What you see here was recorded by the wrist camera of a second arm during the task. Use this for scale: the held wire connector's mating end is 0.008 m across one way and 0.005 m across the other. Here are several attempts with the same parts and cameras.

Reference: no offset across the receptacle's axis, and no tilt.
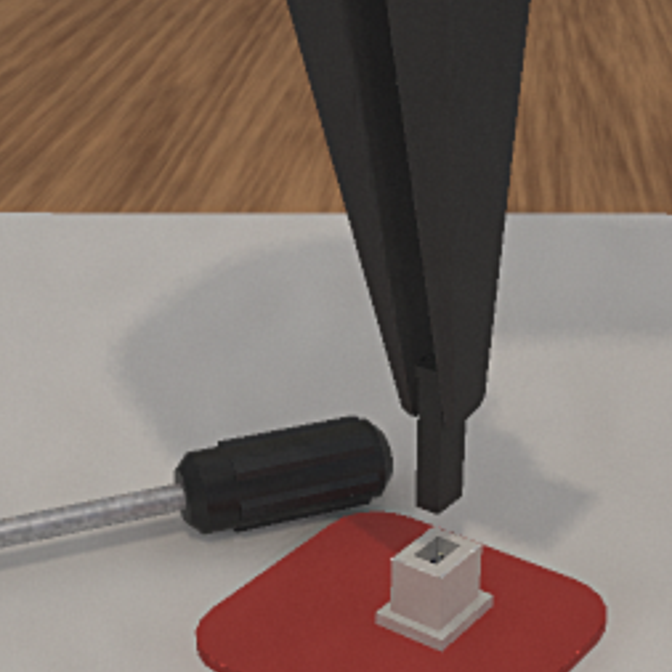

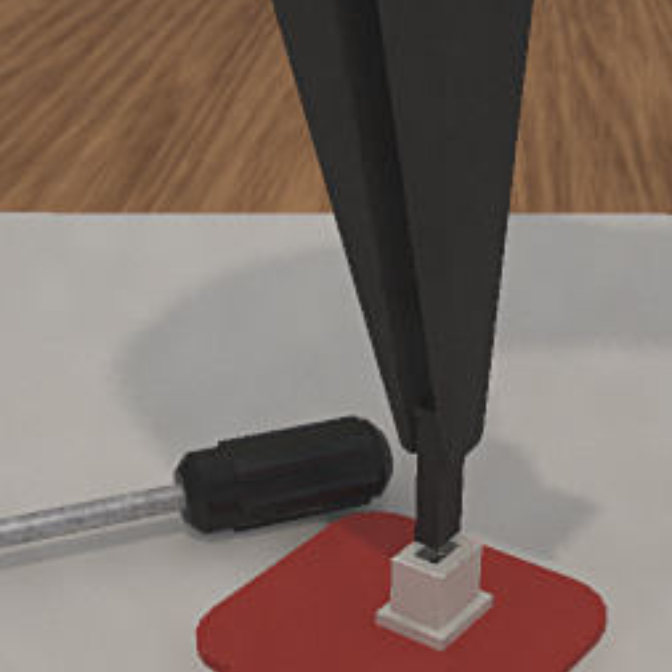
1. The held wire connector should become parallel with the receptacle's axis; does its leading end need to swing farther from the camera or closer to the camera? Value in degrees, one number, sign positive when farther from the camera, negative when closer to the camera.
0.0

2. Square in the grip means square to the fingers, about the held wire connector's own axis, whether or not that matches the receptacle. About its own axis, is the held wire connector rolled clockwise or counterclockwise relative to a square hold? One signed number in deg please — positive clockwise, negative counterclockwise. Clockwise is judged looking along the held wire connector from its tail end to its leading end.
0.0

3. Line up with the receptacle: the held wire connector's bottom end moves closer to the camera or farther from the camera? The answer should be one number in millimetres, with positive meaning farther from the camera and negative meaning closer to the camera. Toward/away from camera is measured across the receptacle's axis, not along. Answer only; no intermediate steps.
0.0

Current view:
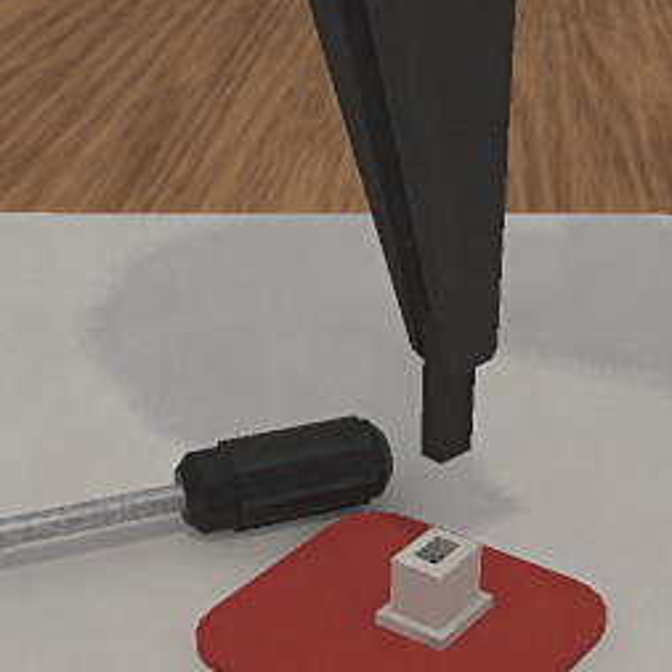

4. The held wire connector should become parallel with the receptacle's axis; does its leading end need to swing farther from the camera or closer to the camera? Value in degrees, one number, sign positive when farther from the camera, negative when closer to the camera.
0.0

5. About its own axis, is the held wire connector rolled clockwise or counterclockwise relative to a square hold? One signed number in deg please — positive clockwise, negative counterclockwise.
-10.4

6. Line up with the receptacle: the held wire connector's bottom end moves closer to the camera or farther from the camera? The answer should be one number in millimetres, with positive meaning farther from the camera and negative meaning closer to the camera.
-1.3

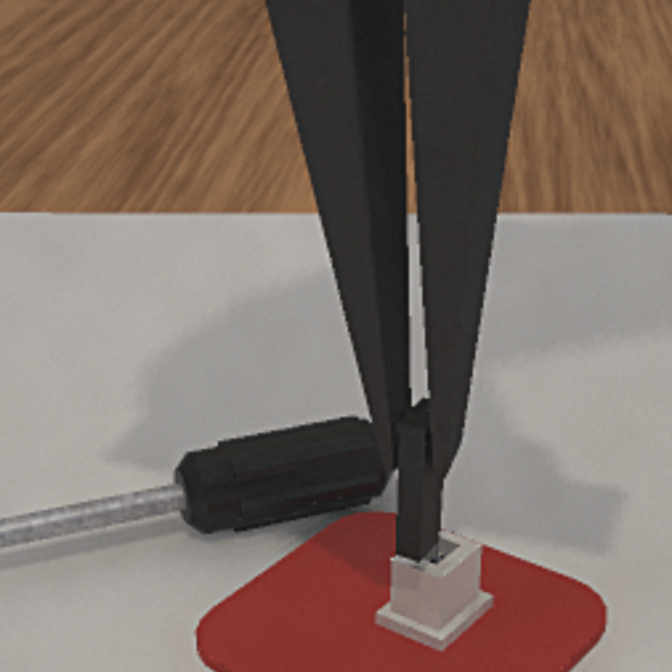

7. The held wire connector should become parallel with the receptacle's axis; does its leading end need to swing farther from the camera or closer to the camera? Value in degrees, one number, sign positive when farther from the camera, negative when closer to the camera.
-3.5

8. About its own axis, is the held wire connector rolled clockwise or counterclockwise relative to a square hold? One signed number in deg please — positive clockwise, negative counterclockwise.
9.6

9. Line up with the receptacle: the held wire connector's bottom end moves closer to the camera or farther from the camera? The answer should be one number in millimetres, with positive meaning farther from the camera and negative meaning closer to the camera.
5.8

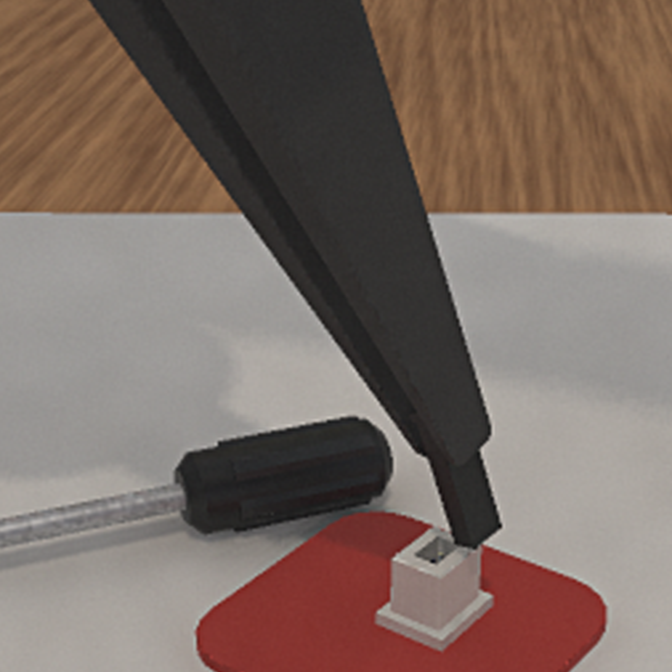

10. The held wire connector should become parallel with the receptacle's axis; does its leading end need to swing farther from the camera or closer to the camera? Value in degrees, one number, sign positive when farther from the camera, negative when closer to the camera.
2.7

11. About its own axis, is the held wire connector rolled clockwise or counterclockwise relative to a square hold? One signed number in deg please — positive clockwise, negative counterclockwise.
-4.3

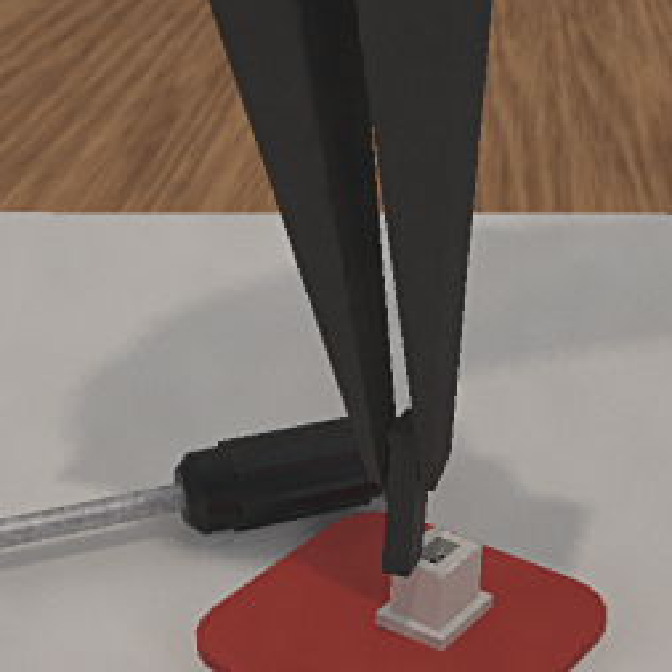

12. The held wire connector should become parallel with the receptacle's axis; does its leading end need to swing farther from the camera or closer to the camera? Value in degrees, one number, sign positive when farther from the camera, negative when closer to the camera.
1.0

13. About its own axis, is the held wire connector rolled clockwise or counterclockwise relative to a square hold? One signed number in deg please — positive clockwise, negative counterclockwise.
-0.1

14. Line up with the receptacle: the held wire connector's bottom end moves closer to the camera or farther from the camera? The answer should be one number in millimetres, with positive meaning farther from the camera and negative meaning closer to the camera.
11.5
